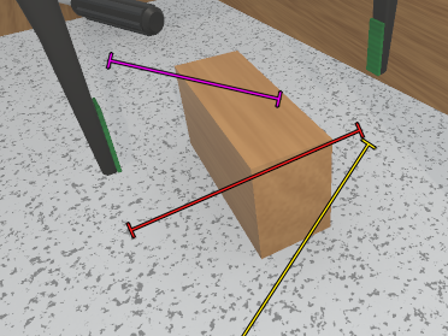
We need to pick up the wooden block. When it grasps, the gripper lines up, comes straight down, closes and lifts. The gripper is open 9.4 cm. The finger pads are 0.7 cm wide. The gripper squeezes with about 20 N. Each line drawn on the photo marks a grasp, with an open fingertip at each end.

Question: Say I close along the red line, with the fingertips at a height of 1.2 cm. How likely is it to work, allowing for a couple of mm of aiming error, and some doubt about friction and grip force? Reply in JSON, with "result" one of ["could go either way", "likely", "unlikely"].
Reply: {"result": "likely"}
